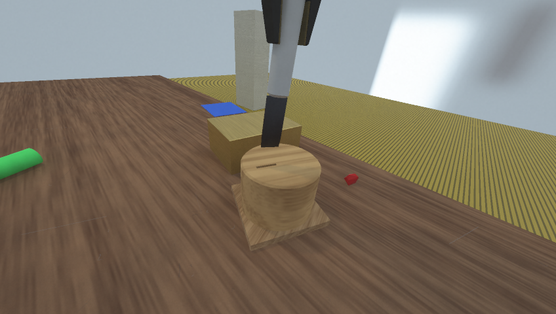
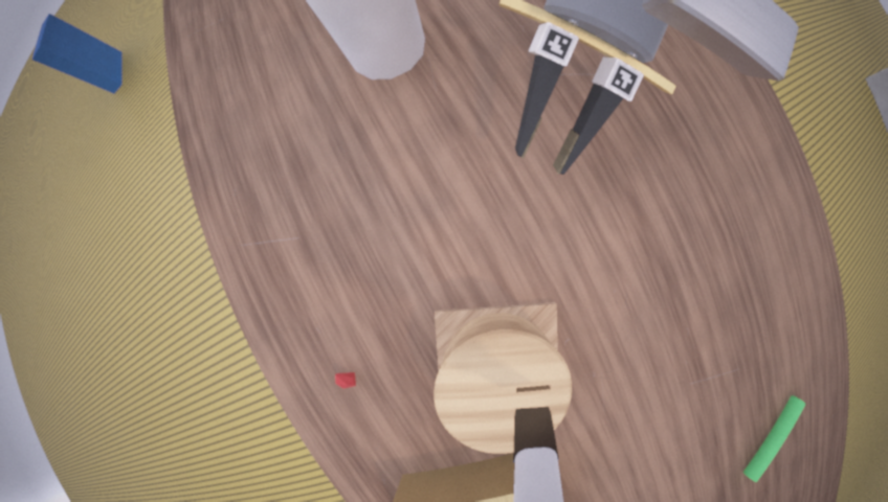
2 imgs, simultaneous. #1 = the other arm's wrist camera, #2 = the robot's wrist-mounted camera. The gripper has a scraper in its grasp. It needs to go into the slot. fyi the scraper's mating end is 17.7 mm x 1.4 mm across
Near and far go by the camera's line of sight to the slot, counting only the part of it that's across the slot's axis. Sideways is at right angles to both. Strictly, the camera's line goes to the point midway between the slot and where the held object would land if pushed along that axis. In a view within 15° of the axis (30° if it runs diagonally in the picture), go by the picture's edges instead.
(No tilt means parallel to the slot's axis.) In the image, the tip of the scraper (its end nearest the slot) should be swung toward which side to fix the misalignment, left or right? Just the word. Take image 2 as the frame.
left
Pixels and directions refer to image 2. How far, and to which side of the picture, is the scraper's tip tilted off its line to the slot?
7° to the right
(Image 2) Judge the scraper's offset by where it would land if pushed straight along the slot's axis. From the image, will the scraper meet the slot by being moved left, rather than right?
No
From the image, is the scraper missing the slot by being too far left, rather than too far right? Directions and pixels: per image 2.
Yes
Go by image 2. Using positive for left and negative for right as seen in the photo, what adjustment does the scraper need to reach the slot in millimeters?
-4 mm
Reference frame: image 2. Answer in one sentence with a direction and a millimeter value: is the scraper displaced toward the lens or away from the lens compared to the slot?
It is displaced 2 mm away from the lens.
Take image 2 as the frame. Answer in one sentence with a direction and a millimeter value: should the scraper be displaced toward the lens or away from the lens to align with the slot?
It should be displaced 2 mm toward the lens.
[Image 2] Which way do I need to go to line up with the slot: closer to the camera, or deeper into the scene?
Closer to the camera.
